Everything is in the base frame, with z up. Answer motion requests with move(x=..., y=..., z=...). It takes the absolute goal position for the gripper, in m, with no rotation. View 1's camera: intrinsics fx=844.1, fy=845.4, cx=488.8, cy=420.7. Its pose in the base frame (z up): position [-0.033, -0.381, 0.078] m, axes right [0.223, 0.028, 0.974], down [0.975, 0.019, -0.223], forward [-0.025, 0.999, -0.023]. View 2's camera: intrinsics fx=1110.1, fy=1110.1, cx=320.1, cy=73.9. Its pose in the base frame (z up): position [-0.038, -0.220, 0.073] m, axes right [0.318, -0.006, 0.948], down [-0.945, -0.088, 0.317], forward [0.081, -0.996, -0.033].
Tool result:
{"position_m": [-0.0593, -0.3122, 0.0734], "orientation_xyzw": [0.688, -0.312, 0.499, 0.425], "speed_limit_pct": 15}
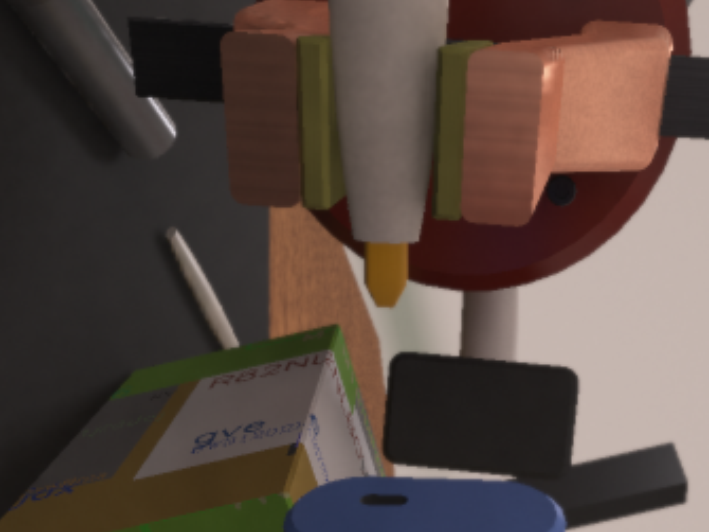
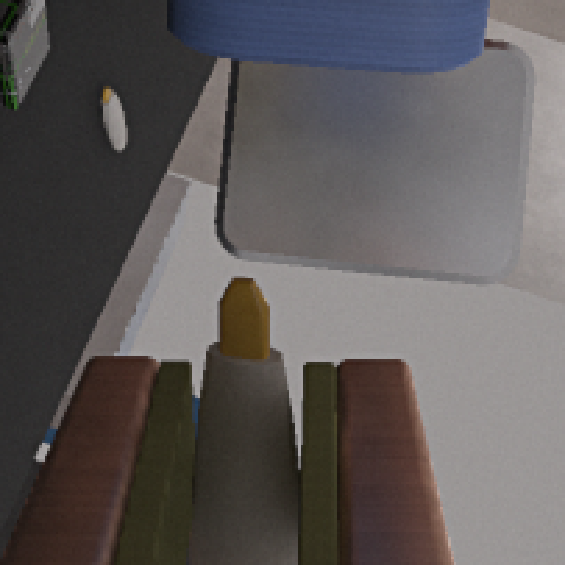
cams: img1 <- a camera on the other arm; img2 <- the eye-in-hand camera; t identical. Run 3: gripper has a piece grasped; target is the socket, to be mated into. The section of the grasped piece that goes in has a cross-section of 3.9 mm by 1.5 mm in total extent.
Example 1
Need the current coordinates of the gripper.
[-0.0593, -0.3122, 0.0734]
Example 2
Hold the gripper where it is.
move(x=-0.0593, y=-0.3122, z=0.0734)
